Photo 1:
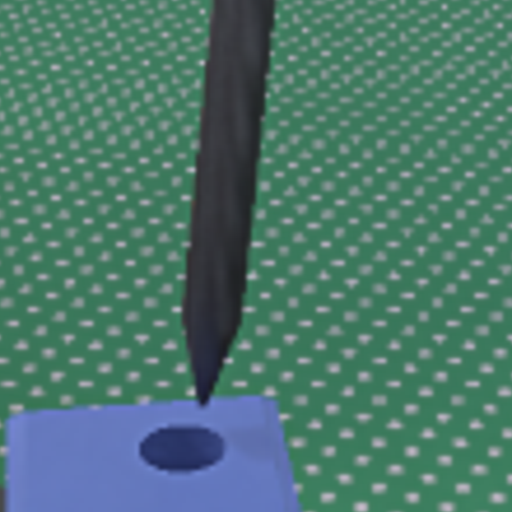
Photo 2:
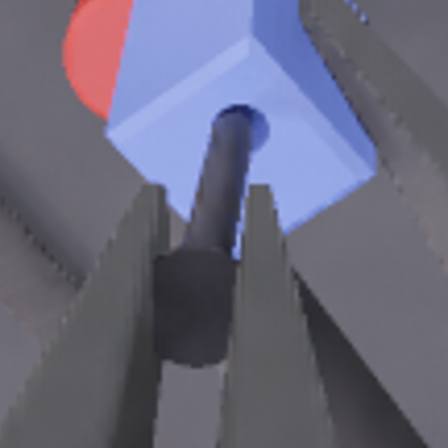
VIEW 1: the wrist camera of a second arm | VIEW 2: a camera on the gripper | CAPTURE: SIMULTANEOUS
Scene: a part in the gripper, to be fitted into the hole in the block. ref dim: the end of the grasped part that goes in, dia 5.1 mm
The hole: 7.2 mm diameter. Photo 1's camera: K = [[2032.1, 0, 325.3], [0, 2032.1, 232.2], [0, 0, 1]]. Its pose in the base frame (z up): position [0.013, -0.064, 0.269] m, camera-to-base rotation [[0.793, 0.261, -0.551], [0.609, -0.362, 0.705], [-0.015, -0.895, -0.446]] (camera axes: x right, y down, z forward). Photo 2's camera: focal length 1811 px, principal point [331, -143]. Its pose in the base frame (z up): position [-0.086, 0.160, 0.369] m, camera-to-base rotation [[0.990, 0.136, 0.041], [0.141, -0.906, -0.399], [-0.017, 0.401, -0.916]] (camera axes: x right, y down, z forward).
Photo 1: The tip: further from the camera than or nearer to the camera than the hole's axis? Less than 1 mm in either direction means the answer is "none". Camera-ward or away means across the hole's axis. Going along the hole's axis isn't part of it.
further

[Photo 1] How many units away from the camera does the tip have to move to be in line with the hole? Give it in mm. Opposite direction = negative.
-3

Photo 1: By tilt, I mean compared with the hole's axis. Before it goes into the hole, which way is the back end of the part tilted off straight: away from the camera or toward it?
The back end is tilted 12° away from the camera.

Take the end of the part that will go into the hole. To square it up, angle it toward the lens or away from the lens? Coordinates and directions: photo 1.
Away from the lens

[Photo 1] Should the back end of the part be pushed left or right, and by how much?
Left, 7°

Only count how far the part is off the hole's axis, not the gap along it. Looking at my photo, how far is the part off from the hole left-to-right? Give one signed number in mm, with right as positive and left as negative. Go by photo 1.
+2 mm

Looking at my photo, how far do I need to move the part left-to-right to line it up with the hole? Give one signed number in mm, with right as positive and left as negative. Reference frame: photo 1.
-2 mm
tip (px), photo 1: [202, 405]
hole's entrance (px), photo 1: [182, 448]
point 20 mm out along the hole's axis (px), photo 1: [176, 228]
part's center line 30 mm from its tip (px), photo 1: [239, 47]
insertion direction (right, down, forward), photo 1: [0.00, 0.90, 0.44]
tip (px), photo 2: [236, 114]
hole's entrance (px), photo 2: [240, 130]
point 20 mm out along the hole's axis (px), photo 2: [232, 225]
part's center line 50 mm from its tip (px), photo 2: [202, 276]
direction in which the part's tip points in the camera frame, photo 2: [0.01, -0.16, 0.99]
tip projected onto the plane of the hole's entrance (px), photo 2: [237, 105]
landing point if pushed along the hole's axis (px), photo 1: [203, 428]
